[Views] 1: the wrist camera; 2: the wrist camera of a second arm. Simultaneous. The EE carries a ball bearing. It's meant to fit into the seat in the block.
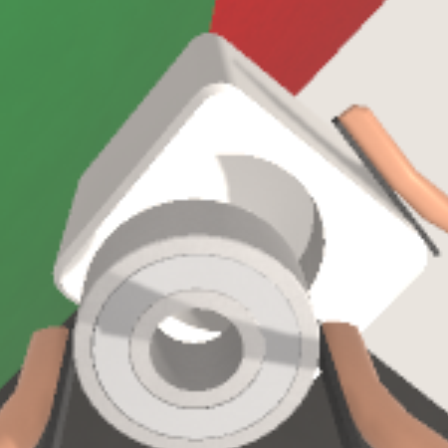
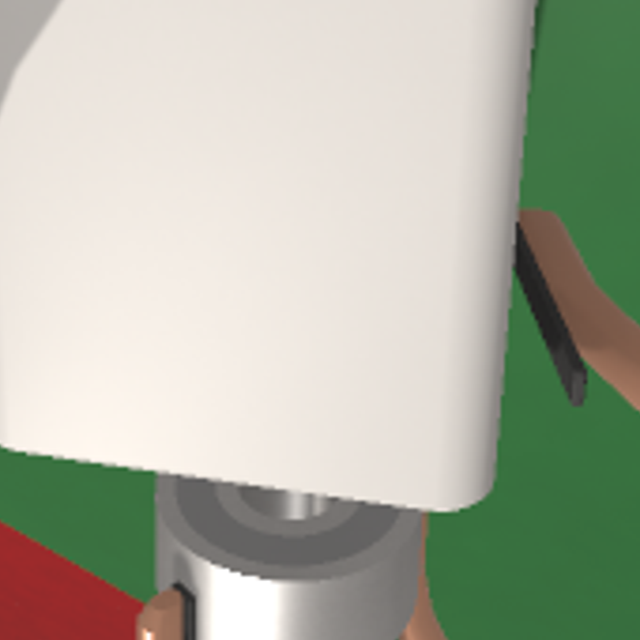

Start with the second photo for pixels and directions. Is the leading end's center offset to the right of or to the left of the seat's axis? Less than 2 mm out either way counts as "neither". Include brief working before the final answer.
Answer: Leading end at (288, 485), seat at (259, 318)
Gap along the axis ≈ 28.8 mm
Pushed straight in, it lands at (293, 295)
Its miss has a component of 33.8 px to the right
Scale that way ≈ 7.98 px/mm
Offset = 33.8 / 7.98 = 4.2 mm
So: right

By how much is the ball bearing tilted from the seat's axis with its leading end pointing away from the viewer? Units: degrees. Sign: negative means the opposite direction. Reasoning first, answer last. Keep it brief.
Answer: Leading end at (288, 485)
10 mm back along its center line: (287, 547)
If it were straight, that would be at (287, 547)
The difference has a component of 0.0 px away from the viewer
At about 5.04 px/mm, that's 0.0 / 5.04 = 0.0 mm
Its rear end leans asin(0.0 / 10) = 0° that way
So: 0

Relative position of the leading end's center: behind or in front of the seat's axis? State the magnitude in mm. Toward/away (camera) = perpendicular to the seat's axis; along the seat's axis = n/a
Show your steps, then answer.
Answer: The second photo: leading end at (288, 485), seat at (259, 318)
The first photo: leading end at (194, 304), seat at (228, 246)
Let g be the gap along the axis, d the offset away from the second photo's camera, and s the offset to the right in the second photo
s ≈ 4.2 mm
In the second photo it looks 22.0 mm out along the axis: 0.87 g - 0.5 d + 0.01 s = 22.0
In the first photo it looks 8.5 mm out along the axis: 0.38 g - 0.78 d + 0.49 s = 8.5
Solving: g = 28.5 mm, d = 5.6 mm
So: 5.6 mm behind
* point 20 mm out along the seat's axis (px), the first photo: (234, 291)
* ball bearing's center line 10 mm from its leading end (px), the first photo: (195, 334)
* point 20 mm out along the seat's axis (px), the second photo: (257, 456)
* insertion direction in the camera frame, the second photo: [0.01, -0.95, -0.31]
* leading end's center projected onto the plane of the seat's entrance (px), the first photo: (190, 238)

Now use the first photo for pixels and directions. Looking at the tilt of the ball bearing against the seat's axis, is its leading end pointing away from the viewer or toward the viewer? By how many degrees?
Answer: 0°
